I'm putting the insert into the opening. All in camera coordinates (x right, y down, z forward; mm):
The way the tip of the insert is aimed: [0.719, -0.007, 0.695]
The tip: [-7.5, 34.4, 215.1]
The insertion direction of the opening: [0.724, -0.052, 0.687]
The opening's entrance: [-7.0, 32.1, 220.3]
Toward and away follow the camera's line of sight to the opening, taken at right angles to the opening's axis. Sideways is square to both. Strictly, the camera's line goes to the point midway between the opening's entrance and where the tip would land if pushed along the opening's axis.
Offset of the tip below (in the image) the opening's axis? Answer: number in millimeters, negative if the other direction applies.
2.9
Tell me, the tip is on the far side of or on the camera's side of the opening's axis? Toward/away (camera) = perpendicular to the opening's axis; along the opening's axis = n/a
Camera's side
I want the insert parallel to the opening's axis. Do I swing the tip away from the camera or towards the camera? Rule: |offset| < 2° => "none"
none
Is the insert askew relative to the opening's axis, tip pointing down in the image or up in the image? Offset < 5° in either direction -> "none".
none
